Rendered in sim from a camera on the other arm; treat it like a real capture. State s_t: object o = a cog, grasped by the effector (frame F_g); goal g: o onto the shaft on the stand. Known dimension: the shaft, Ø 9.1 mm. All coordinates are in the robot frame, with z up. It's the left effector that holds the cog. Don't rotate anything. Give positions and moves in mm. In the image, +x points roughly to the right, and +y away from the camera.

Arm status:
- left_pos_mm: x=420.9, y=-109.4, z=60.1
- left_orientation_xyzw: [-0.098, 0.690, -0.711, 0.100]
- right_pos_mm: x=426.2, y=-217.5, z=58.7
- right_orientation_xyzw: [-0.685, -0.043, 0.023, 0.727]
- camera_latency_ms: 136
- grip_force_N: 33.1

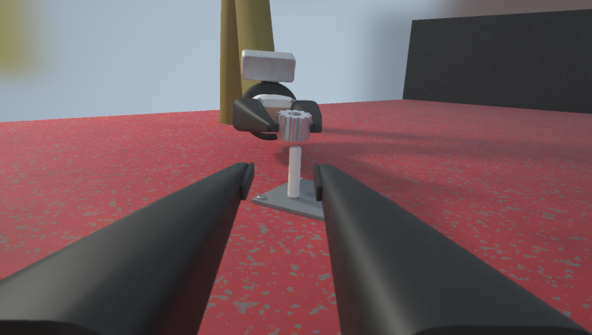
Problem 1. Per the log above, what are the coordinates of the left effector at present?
x=420.9, y=-109.4, z=60.1
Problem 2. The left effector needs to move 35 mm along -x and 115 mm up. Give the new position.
x=385.9, y=-109.4, z=175.1
